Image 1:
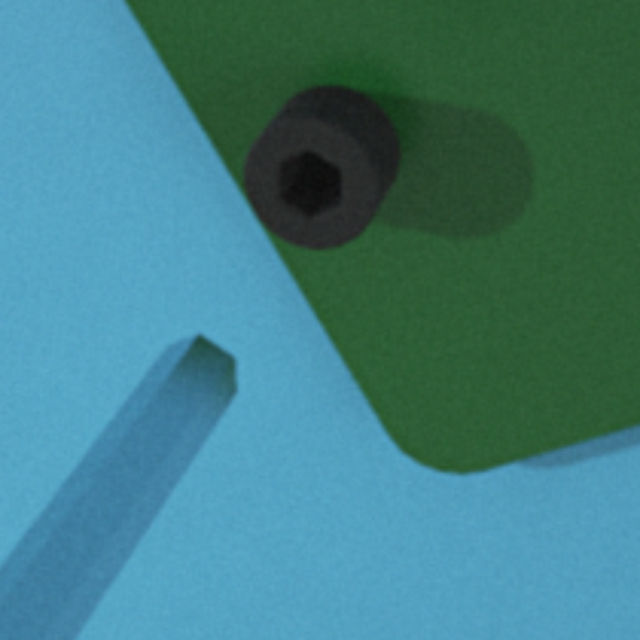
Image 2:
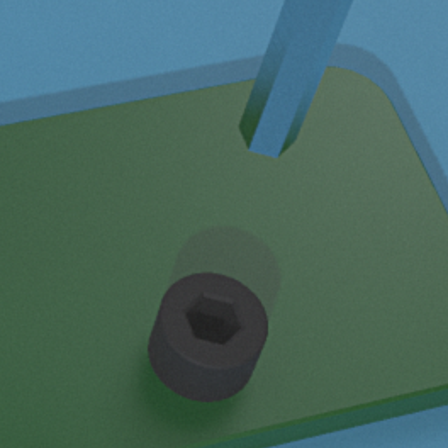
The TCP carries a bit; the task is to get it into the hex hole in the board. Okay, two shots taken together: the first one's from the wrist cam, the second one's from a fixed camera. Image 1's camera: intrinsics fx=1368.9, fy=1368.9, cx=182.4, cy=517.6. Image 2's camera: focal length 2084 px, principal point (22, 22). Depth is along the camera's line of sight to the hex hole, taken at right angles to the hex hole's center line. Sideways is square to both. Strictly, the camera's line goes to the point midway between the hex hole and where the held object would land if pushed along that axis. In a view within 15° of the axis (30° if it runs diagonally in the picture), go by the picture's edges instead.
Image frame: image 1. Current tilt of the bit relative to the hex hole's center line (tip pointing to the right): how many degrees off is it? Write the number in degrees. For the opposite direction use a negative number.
+1
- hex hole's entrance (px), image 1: (309, 186)

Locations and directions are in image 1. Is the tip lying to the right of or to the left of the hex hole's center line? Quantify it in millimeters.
right, 3 mm

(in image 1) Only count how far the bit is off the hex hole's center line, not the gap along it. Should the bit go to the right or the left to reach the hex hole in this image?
The left
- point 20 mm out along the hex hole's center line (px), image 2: (236, 257)
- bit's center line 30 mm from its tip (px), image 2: (310, 21)
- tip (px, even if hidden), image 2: (266, 136)
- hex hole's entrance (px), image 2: (214, 318)

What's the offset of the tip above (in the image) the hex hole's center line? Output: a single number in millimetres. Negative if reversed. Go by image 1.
+2
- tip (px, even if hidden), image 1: (204, 366)
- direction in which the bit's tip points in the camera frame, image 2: [-0.12, 0.60, 0.79]

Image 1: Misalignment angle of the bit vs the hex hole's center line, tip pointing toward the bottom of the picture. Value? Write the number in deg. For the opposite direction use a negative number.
-1
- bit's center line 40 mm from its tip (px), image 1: (38, 602)
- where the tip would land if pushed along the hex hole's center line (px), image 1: (332, 176)
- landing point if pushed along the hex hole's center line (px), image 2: (206, 300)

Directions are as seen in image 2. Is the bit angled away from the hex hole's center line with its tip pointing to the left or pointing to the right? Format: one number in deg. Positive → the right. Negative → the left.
-1

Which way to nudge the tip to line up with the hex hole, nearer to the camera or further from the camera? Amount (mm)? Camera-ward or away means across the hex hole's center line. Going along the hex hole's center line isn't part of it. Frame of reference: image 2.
nearer, 3 mm

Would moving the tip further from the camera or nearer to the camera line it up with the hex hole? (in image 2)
nearer
